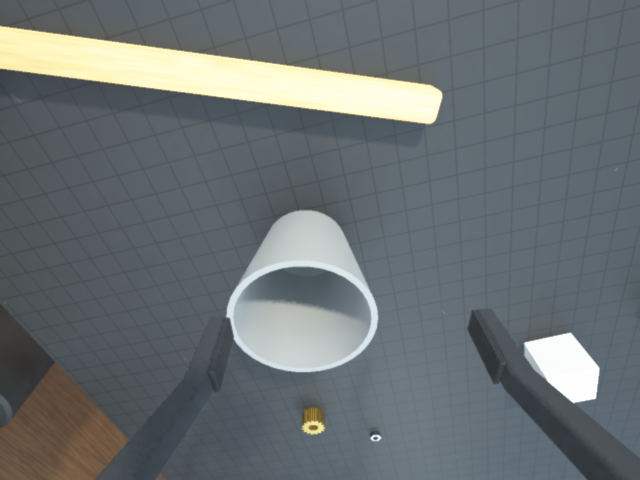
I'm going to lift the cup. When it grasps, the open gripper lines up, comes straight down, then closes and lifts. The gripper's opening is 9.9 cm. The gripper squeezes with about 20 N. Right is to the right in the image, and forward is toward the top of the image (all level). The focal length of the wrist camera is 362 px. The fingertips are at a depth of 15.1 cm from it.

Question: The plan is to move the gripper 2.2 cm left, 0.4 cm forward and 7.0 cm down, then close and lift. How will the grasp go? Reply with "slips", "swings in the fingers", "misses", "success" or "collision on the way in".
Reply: slips

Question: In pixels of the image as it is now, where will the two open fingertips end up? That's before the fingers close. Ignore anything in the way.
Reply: [216, 233] and [388, 228]

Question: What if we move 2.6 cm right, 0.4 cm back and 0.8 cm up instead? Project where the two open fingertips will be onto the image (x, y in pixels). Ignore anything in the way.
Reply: [292, 348] and [537, 340]

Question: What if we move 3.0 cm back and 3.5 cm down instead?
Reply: [251, 319] and [433, 313]

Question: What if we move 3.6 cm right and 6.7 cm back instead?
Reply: [318, 420] and [510, 415]
